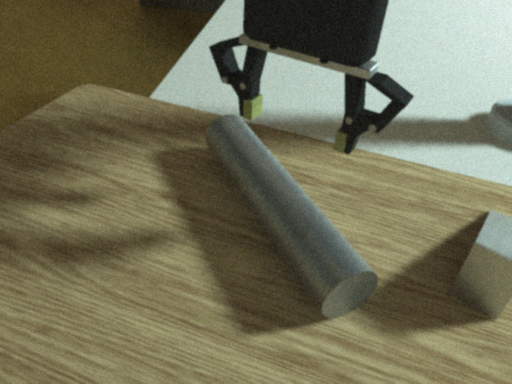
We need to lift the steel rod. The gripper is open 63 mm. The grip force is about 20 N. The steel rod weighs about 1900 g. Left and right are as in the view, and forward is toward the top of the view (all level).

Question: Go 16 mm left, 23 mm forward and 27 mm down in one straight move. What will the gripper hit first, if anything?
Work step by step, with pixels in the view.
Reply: Path of the gripper's tip: (295, 130) to (268, 144)
Height above the table: 73 mm to 45 mm
Nothing is in the way.
Answer: Nothing
